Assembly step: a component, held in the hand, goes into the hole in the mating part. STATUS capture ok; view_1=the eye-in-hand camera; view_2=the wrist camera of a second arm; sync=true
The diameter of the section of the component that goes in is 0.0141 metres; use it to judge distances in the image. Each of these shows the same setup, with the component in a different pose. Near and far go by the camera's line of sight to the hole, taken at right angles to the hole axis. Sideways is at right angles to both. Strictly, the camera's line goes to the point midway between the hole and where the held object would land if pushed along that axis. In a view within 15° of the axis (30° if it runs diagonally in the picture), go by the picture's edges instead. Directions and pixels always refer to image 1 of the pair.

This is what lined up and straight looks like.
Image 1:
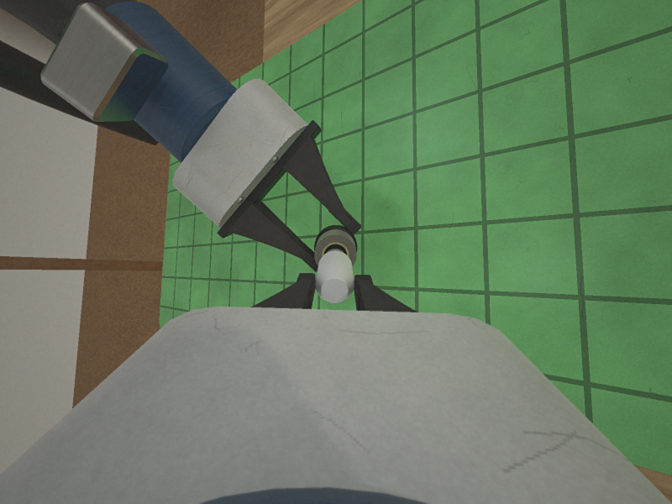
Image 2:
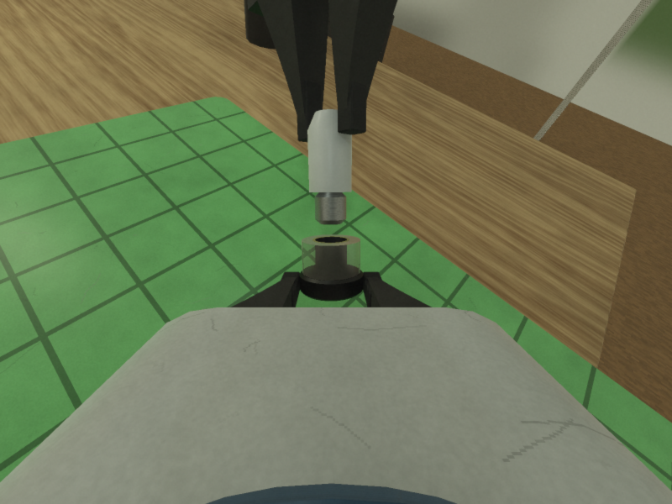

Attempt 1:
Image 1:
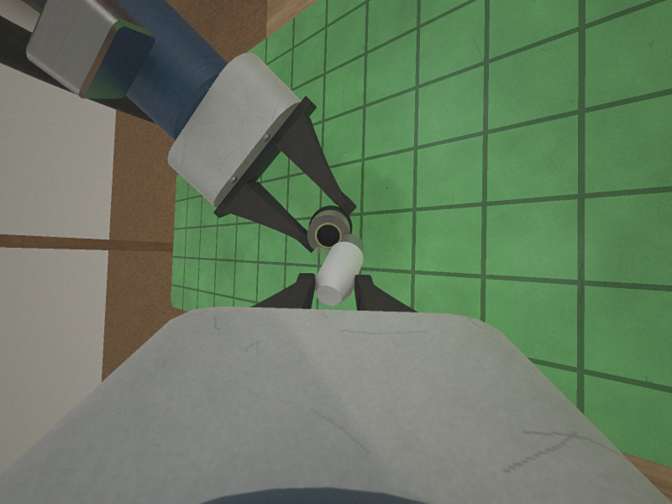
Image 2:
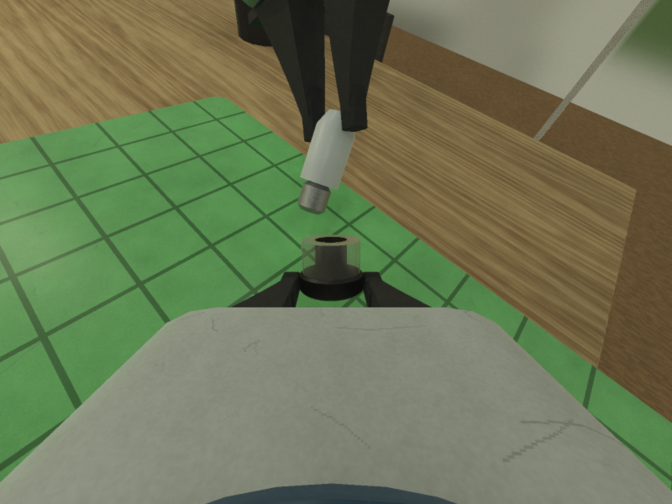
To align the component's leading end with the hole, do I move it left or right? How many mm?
15.3 mm left

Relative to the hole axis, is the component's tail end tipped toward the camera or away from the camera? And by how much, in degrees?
16 degrees away

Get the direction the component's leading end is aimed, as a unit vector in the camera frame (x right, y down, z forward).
[0.30, -0.54, 0.79]

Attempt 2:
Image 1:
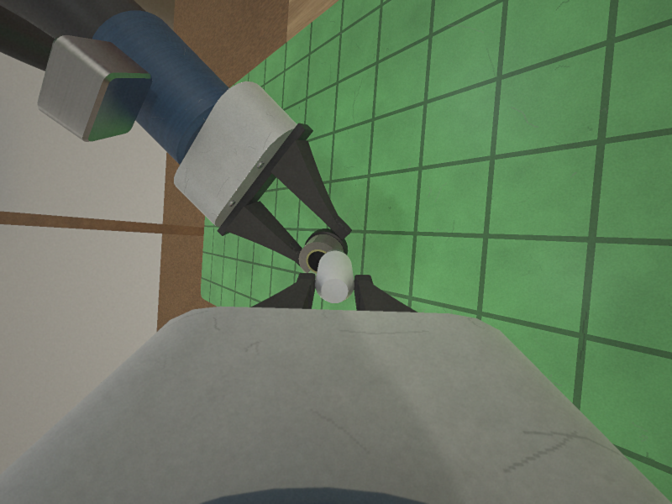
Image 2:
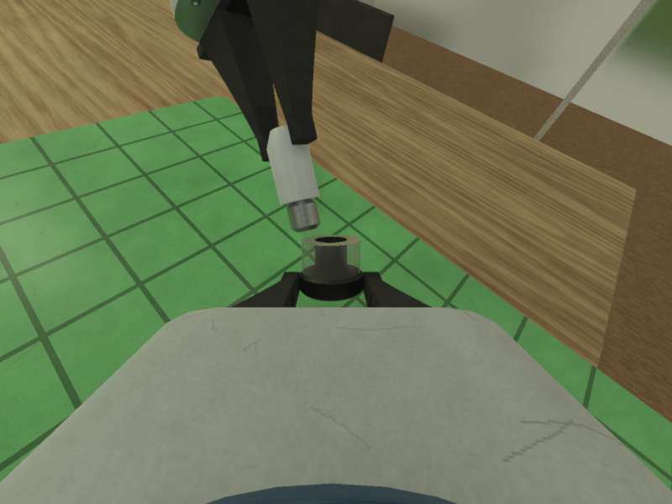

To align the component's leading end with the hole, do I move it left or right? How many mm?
8.1 mm left

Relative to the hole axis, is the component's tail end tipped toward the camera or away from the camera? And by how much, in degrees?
10 degrees toward

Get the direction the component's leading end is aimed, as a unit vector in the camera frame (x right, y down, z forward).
[0.02, -0.27, 0.96]

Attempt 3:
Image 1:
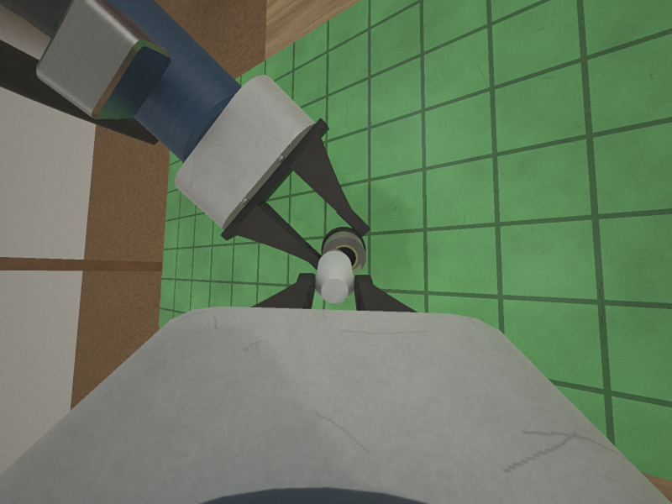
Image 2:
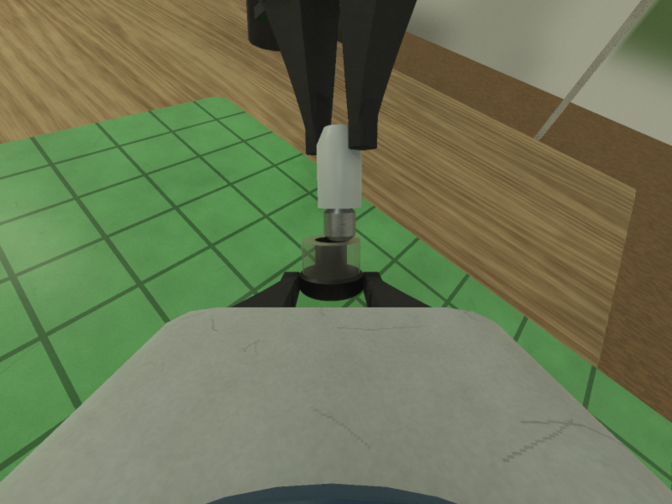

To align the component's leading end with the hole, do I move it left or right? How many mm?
5.7 mm right

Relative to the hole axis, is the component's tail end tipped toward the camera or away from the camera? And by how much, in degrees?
0 degrees

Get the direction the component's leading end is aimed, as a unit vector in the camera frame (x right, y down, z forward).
[0.01, -0.27, 0.96]

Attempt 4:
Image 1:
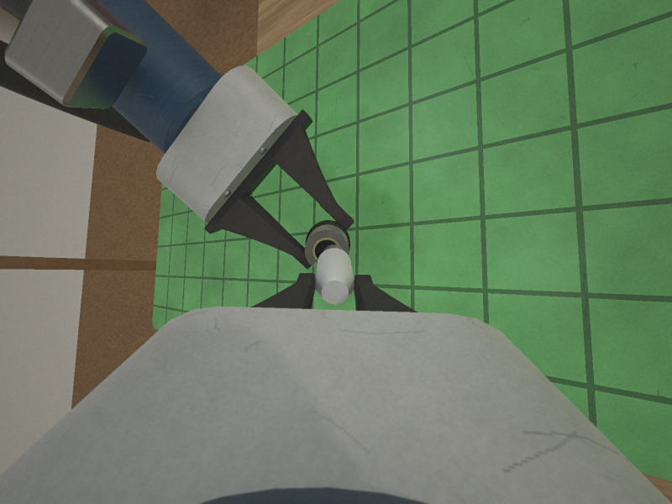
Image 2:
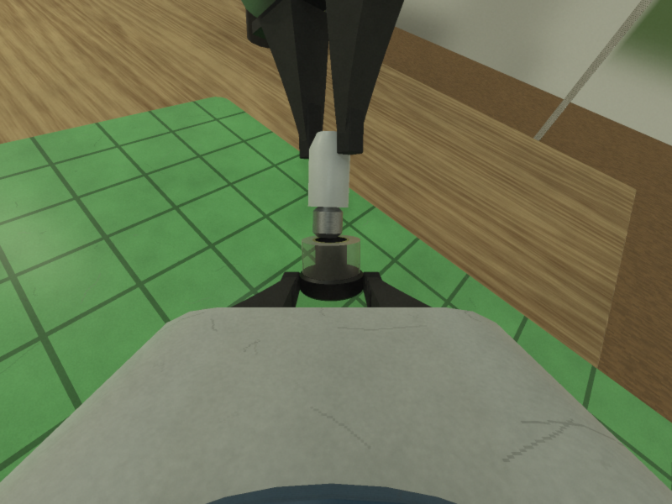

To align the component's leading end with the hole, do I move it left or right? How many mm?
4.5 mm left

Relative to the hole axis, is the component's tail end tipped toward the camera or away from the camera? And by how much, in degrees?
4 degrees away

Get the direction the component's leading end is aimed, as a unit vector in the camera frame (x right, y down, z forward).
[0.00, -0.35, 0.94]
